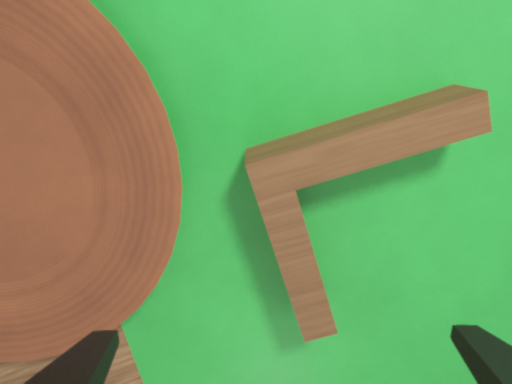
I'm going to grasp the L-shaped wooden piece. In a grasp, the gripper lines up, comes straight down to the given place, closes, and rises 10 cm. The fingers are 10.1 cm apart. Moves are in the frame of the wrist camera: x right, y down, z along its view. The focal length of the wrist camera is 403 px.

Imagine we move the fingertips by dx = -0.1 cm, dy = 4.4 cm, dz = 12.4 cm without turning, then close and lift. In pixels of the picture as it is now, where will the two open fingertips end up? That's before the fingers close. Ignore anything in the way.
[185, 335] and [350, 332]

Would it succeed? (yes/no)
no

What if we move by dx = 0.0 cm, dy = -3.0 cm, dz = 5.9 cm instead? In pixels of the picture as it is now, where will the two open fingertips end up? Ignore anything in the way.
[163, 221] and [388, 219]
